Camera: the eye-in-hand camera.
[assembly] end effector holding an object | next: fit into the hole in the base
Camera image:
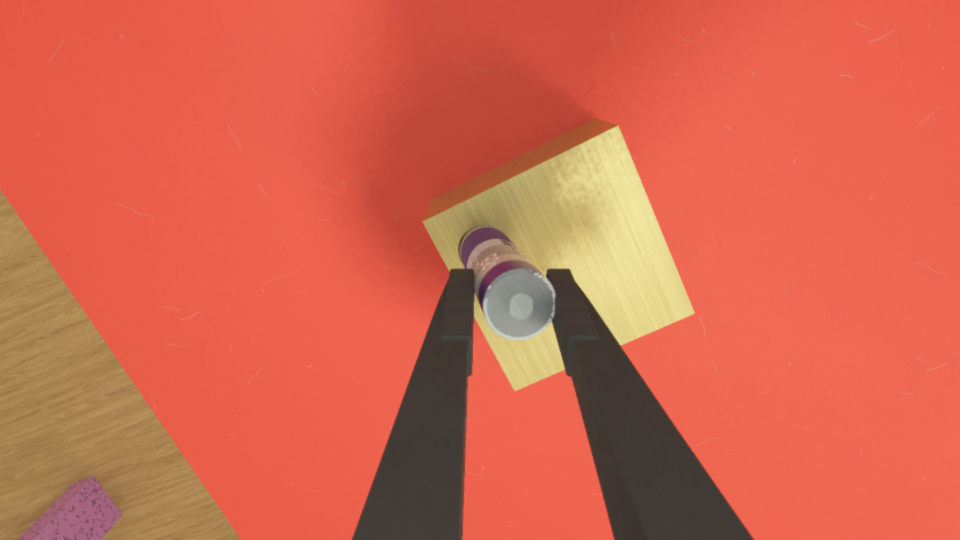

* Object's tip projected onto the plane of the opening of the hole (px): (485,247)
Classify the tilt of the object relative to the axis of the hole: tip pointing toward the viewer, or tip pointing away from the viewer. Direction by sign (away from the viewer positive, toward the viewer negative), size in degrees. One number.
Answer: 5
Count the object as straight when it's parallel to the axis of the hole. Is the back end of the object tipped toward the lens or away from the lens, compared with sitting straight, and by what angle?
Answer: Toward the lens, 5°
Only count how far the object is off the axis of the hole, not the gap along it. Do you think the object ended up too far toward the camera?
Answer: Yes
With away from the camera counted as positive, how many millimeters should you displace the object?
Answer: 1 mm
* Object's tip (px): (485,251)
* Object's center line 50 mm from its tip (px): (509,289)
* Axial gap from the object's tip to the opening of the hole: 5 mm
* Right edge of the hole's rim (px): (509,249)
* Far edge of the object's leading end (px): (486,276)
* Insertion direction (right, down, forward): [0.00, -0.32, 0.95]
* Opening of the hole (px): (483,249)
